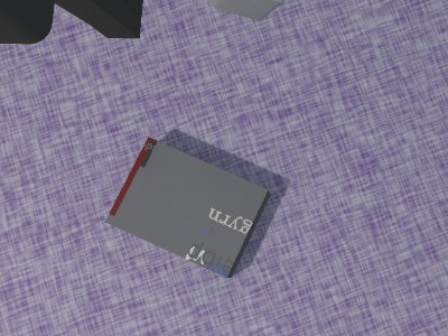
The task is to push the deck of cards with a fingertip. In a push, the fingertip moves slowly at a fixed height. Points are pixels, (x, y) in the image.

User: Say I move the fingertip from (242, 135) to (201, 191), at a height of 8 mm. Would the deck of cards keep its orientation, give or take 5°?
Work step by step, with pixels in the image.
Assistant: In the image, it goes mostly down.
The center of mass is at (190, 207).
The push's line passes through the center of mass.
Pushing down, through the center of mass, slides it with almost no turn.
Answer: Yes.
